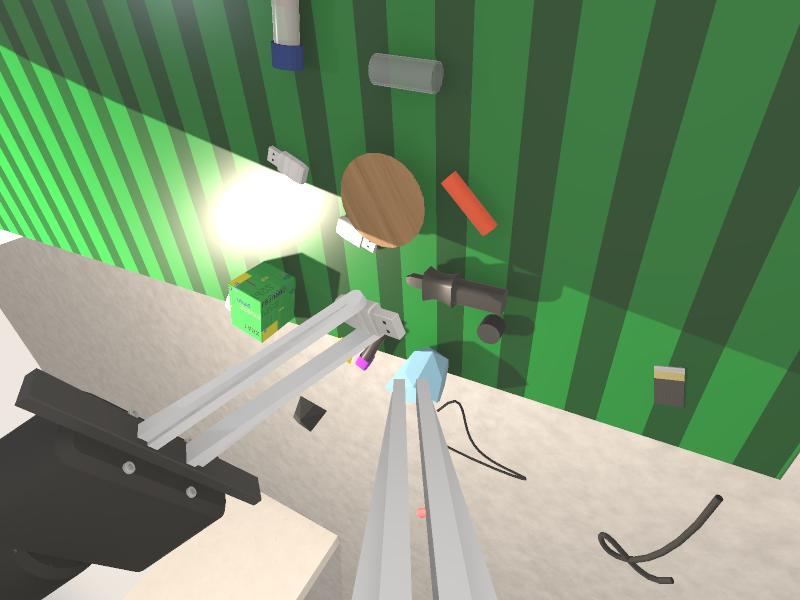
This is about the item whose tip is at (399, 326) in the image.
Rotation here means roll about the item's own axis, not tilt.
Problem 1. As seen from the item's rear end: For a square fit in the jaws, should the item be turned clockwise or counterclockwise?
clockwise

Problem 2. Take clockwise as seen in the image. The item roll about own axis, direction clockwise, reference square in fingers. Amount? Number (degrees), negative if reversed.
13

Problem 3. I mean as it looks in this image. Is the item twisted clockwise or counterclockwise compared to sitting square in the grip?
clockwise
